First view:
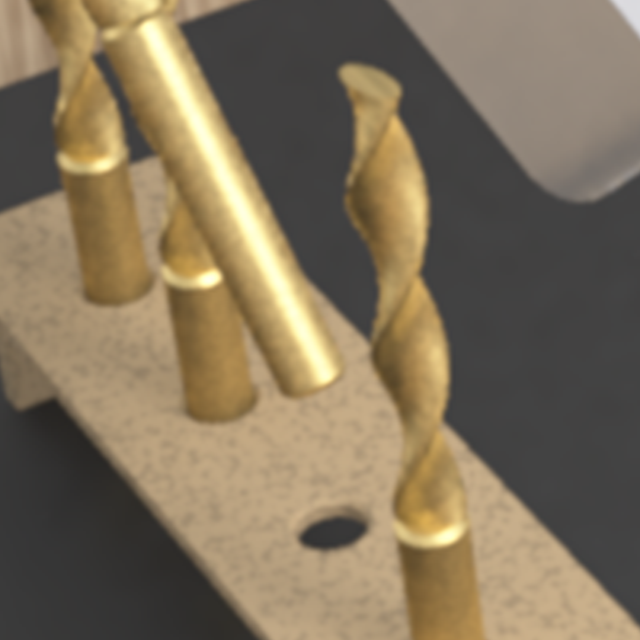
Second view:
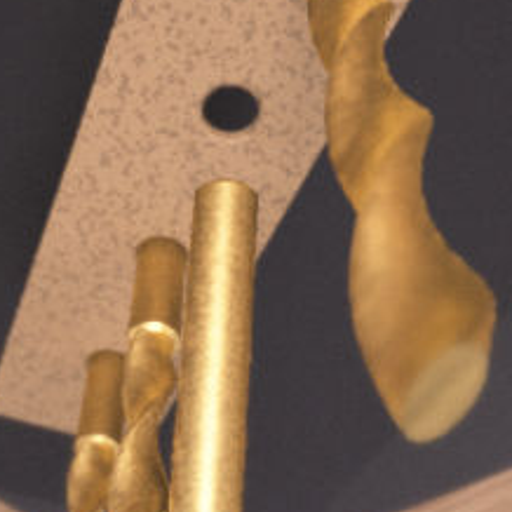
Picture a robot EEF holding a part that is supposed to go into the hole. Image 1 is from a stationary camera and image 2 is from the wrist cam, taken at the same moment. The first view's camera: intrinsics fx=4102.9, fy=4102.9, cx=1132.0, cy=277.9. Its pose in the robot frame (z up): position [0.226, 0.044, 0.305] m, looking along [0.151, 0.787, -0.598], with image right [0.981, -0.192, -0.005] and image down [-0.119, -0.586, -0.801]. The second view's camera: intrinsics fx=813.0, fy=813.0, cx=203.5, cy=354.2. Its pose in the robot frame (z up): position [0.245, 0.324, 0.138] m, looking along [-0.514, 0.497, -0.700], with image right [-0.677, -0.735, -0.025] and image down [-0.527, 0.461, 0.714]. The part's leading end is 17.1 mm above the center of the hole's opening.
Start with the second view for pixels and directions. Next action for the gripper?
Swing the part's back end 3 deg right and 28 deg to the near side, pivoting on its leading end. Move the part 1 mm to the far side. Then guide it straight in.
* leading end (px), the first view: [316, 385]
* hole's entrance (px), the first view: [330, 524]
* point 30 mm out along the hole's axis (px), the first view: [291, 275]
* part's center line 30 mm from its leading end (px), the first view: [173, 102]
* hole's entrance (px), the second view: [230, 114]
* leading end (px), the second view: [226, 191]
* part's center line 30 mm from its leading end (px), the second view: [207, 476]
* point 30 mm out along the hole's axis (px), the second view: [229, 275]
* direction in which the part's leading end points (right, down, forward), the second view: [0.07, -0.96, 0.28]
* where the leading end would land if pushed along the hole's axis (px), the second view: [227, 109]
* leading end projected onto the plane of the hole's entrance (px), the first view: [338, 524]
